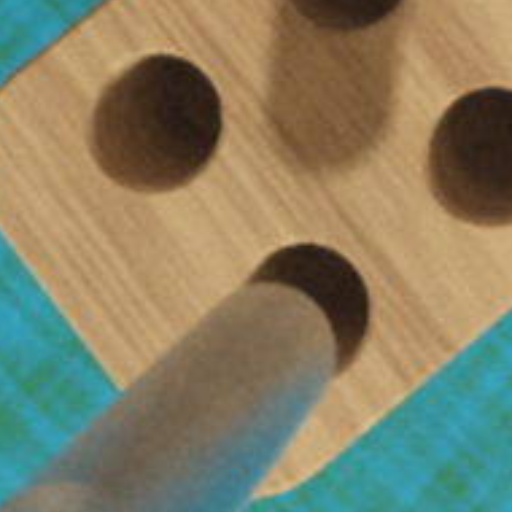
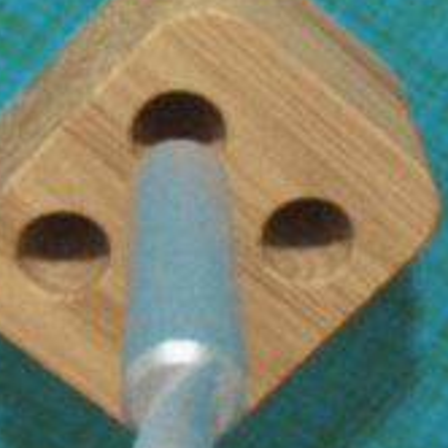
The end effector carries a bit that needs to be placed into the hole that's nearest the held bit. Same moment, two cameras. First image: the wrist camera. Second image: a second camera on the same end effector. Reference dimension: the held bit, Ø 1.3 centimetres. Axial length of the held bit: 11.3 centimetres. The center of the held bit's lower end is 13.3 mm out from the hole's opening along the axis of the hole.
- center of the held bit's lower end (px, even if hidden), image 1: (268, 352)
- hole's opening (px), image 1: (302, 312)
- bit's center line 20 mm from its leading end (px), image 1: (202, 427)
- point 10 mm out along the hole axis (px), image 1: (276, 341)
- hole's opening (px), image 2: (179, 137)
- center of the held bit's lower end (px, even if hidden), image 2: (178, 181)
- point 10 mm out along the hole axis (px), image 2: (179, 170)
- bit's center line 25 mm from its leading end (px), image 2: (180, 278)
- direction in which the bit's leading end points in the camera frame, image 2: [-0.04, -0.36, 0.93]
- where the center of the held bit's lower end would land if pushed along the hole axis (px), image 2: (178, 138)
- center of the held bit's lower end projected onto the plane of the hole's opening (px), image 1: (303, 311)
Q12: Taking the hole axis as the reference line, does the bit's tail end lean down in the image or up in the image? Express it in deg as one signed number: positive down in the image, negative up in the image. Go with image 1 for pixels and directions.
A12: 0
